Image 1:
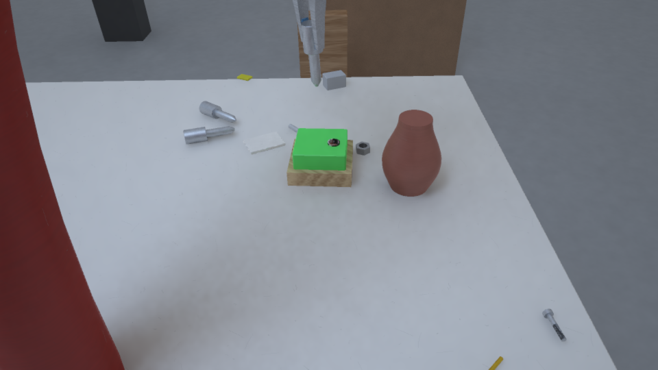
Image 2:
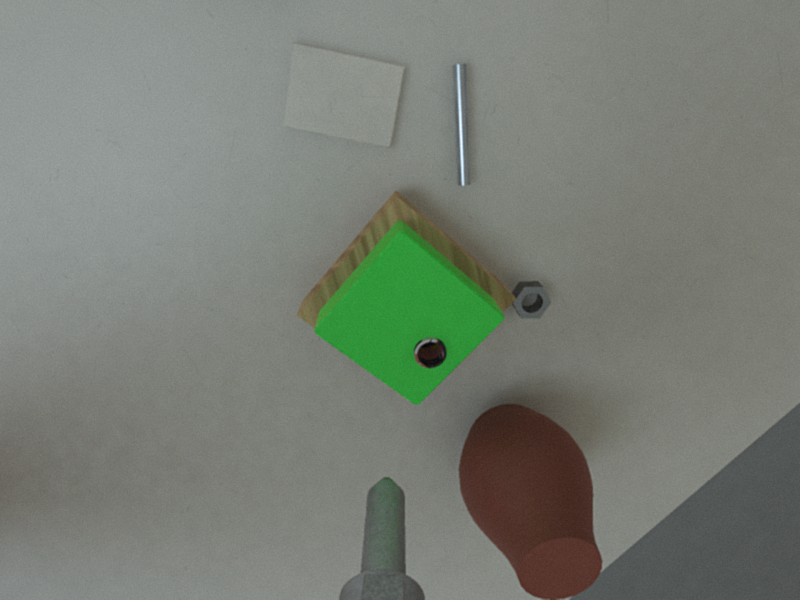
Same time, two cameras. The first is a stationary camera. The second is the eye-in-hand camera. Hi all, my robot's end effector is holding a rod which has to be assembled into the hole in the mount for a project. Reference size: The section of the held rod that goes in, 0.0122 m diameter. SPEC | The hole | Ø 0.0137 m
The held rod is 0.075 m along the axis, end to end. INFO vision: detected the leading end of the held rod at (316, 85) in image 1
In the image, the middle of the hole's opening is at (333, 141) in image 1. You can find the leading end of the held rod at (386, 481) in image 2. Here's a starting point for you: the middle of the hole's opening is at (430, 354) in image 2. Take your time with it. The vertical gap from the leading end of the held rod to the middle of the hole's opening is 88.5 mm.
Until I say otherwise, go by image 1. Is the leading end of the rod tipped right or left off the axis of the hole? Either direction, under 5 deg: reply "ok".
ok
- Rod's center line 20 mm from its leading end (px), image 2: (384, 528)
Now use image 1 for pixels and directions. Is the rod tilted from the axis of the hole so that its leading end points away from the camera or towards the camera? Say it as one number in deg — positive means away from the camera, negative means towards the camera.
1
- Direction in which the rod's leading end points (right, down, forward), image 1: [0.07, 0.78, 0.62]
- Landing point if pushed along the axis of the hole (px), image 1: (319, 148)
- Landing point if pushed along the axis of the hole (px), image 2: (381, 356)
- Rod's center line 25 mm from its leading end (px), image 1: (314, 66)
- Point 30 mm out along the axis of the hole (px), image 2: (437, 385)
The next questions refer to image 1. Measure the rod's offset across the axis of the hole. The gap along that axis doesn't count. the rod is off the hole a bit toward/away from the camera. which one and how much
toward, 15.0 mm
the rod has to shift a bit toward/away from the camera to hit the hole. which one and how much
away, 15.0 mm
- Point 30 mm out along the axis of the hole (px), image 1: (333, 122)
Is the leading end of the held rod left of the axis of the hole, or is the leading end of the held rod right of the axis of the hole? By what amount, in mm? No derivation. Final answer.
19.5 mm left
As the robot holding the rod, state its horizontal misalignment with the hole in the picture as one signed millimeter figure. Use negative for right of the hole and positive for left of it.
+19.5 mm
